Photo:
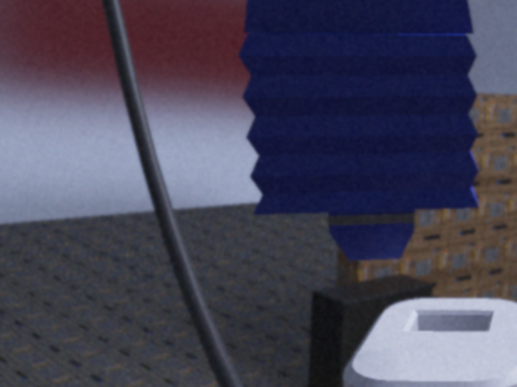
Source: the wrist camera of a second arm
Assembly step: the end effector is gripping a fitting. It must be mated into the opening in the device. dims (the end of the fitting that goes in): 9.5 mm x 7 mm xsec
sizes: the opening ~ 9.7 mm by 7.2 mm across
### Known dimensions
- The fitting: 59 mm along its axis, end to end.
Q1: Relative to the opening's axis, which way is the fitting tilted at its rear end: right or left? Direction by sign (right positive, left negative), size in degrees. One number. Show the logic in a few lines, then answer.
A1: Tip at (375,254)
20 mm back along its center line: (366,85)
If it were straight, that would be at (367,84)
The difference has a component of 1.1 px left
At about 9.06 px/mm, that's 1.1 / 9.06 = 0.1 mm
Its rear end leans asin(0.1 / 20) = 0° that way
So: 0
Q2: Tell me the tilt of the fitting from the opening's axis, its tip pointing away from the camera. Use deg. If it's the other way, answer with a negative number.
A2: +2
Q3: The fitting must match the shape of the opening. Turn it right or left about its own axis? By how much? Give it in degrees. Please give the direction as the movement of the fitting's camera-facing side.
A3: Left, 10°
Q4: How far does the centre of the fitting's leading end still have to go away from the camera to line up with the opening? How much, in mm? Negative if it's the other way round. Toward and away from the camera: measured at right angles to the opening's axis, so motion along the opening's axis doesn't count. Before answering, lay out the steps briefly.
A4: Tip at (375,254), opening at (450,320)
Gap along the axis ≈ 10.4 mm
Pushed straight in, it lands at (379,336)
Its miss has a component of 12.0 px towards the camera
Scale that way ≈ 2.73 px/mm
Offset = 12.0 / 2.73 = 4.4 mm
So: +4.4
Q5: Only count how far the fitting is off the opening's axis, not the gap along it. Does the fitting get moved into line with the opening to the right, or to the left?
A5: right
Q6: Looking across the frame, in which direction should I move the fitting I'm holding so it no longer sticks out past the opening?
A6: To the right.
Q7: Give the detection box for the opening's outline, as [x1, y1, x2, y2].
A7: [407, 310, 489, 330]
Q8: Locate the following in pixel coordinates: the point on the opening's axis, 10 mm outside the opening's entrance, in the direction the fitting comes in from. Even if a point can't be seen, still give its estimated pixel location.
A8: (448,245)
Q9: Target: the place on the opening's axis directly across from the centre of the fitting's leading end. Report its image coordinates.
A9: (448,243)
